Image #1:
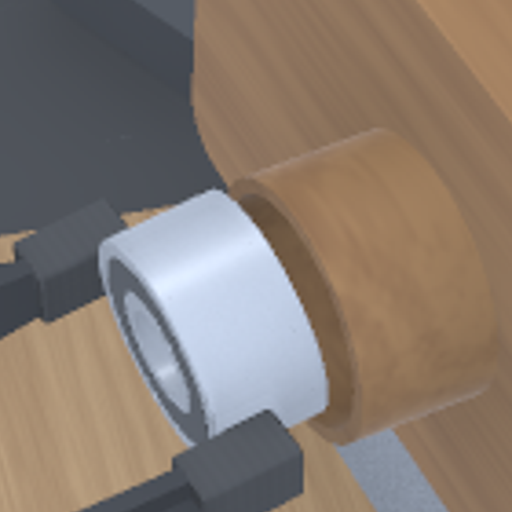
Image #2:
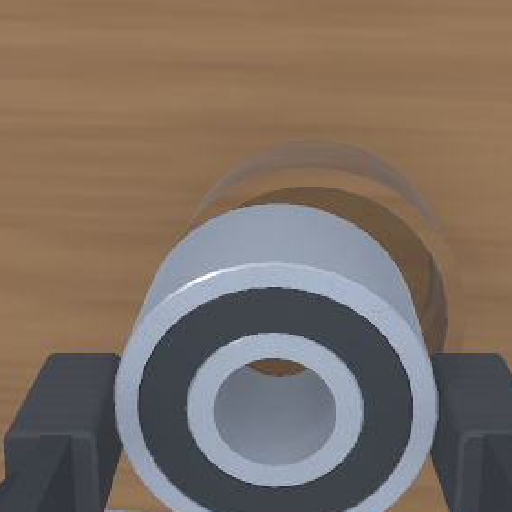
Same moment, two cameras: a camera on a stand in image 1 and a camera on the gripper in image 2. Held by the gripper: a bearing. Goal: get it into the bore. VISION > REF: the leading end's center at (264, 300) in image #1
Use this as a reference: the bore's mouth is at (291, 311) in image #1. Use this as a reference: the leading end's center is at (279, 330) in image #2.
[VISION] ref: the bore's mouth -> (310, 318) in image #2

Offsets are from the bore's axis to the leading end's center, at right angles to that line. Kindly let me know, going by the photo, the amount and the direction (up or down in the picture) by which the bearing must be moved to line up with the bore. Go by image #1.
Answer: Down, 2.9 mm
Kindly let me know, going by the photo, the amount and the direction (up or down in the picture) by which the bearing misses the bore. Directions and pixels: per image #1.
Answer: Up, 2.9 mm
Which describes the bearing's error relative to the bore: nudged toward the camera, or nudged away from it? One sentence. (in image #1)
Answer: It's nudged away from the camera.
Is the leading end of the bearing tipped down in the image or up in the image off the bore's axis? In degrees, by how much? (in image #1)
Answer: 5° up
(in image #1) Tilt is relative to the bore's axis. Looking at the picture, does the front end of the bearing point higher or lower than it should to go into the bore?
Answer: higher
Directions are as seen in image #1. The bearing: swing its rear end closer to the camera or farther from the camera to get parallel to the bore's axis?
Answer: closer
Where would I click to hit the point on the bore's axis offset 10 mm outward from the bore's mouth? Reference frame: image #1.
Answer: (231, 334)
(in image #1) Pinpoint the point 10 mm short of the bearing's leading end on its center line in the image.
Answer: (205, 328)
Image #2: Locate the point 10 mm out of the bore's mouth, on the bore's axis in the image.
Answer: (309, 349)
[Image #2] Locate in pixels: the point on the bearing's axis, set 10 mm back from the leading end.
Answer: (276, 372)
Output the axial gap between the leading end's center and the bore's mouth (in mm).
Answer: 2.2
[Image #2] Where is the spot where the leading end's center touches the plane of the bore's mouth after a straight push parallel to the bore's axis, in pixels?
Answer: (279, 324)
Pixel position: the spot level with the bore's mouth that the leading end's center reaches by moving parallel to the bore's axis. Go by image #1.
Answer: (277, 295)
